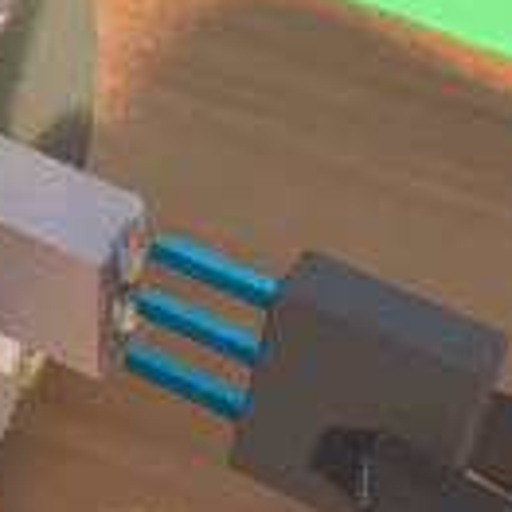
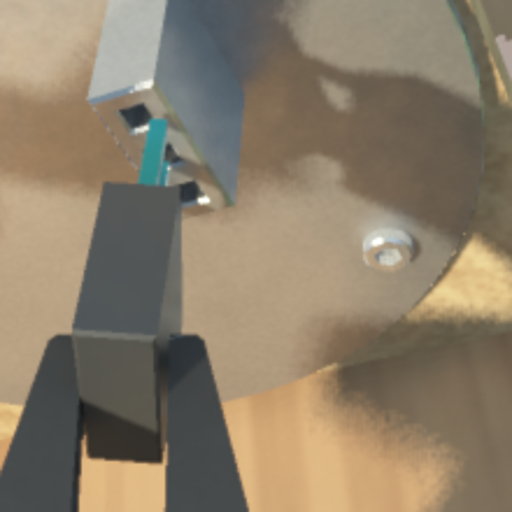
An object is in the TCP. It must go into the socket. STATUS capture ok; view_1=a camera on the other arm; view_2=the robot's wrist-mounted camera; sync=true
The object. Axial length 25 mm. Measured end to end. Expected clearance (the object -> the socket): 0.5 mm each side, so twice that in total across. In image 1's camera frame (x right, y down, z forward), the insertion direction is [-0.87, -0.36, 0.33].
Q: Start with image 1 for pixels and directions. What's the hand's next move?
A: Roll the object 25° counterclockwise, as seen from its back end. Then push it straight in.
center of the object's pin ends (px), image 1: [140, 301]
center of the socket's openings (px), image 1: [123, 293]
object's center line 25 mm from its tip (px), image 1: [462, 447]
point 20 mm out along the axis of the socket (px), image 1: [375, 409]
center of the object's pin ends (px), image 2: [160, 167]
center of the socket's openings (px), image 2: [163, 157]
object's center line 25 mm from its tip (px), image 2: [120, 398]
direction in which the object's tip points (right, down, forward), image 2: [0.09, -0.70, 0.71]
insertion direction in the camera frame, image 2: [0.07, -0.71, 0.70]
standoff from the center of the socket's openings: 1.4 mm
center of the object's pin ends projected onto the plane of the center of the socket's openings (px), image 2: [162, 156]
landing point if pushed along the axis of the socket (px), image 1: [123, 293]
